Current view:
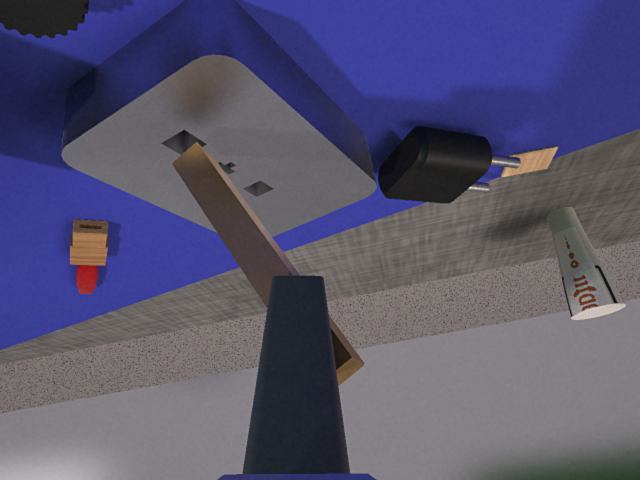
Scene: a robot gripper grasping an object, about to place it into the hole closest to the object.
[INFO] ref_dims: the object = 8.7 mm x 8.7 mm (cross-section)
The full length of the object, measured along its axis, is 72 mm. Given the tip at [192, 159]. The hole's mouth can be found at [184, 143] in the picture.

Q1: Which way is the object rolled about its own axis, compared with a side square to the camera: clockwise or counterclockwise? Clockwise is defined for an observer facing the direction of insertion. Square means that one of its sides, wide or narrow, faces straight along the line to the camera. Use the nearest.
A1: Counterclockwise
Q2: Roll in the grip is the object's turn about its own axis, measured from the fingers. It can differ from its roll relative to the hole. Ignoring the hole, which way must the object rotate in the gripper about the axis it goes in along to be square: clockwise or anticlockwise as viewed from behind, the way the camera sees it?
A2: clockwise
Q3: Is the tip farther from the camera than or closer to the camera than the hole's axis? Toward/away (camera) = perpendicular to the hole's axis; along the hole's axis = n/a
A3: Closer
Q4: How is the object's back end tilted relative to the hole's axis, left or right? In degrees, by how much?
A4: 22° right
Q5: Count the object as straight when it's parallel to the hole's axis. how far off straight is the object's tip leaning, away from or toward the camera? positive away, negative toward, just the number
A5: +15°
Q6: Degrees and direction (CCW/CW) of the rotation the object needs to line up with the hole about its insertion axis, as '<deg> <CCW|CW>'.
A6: 11 CCW
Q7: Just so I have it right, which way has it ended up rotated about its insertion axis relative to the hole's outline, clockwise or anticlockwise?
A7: Clockwise
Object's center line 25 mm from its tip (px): [235, 221]
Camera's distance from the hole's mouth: 15.1 cm
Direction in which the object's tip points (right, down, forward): [-0.54, -0.69, 0.49]
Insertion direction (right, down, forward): [-0.14, -0.90, 0.41]
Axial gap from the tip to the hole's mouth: 8.4 mm
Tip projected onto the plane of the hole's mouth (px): [191, 134]
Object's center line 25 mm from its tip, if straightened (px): [196, 242]
